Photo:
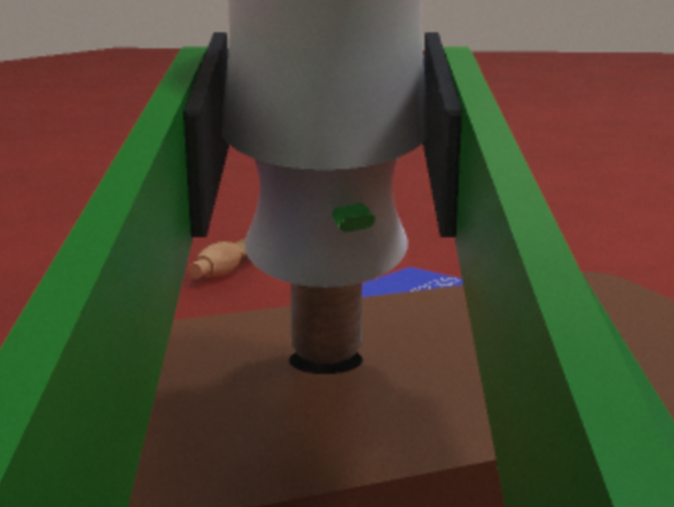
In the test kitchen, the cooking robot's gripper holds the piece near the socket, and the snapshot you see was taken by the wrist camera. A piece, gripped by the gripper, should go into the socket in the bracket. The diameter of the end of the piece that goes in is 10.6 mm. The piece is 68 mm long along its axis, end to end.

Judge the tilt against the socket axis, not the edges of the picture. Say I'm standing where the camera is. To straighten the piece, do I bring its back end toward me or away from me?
Away
